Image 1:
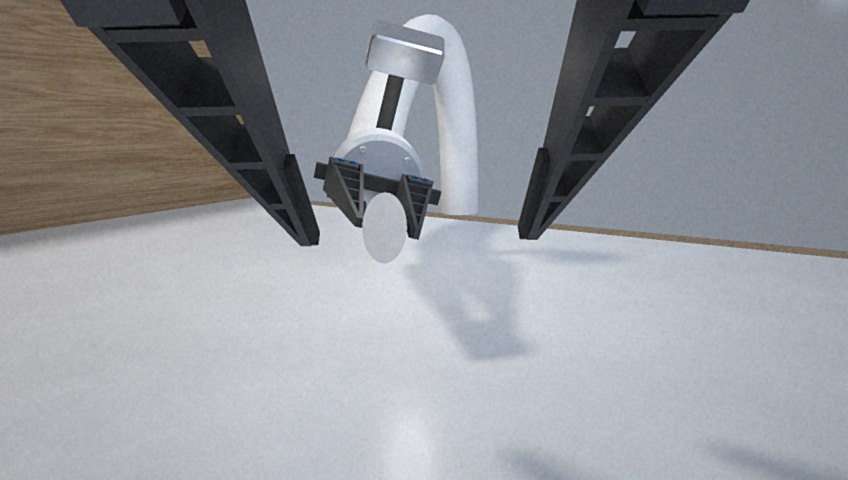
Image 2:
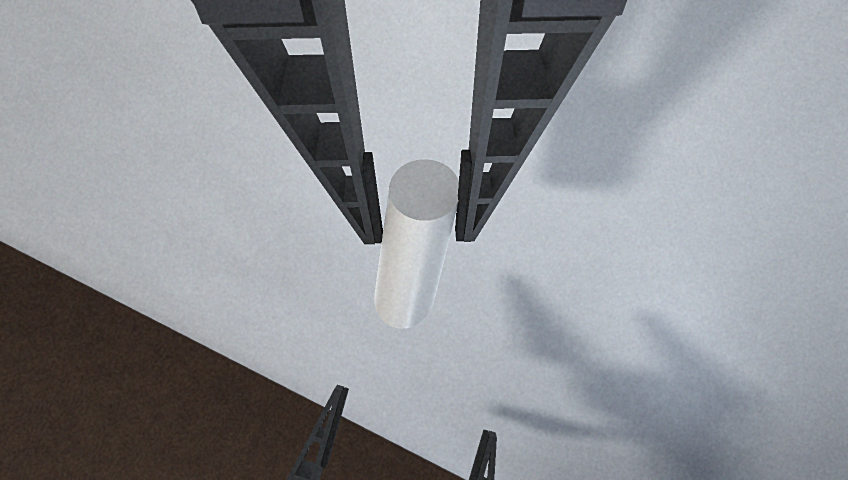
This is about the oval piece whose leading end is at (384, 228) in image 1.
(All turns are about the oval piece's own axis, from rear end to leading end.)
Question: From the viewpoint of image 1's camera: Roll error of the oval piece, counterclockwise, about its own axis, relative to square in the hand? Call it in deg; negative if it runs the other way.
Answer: 11
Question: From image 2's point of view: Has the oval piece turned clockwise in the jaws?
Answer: Yes
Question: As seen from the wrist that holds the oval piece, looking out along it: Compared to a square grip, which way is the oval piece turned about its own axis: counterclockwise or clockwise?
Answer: Clockwise
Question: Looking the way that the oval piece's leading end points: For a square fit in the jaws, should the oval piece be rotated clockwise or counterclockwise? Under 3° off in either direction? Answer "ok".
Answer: Counterclockwise
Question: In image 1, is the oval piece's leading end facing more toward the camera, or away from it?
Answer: Toward
